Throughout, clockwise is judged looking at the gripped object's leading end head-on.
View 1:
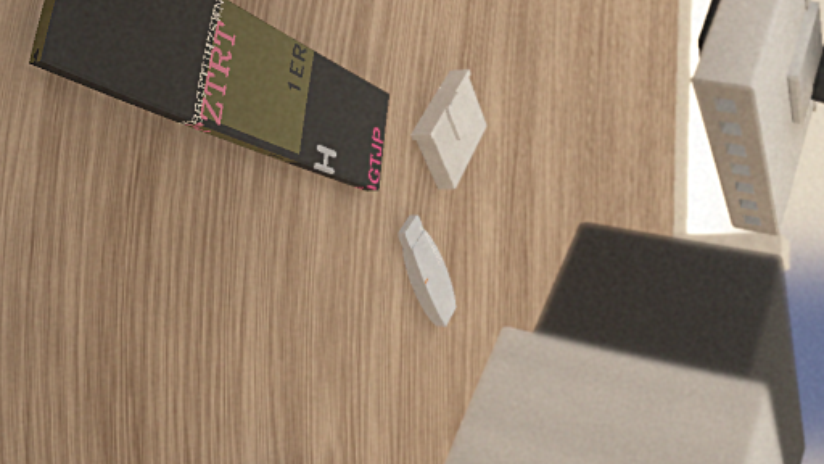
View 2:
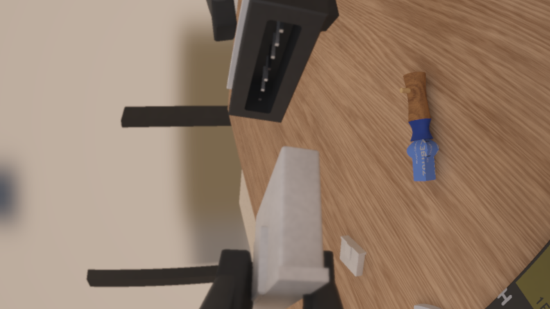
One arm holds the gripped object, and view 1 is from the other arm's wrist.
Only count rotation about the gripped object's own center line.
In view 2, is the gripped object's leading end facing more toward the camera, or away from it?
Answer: away
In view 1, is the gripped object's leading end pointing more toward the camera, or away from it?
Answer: toward
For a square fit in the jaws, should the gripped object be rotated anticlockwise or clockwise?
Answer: clockwise
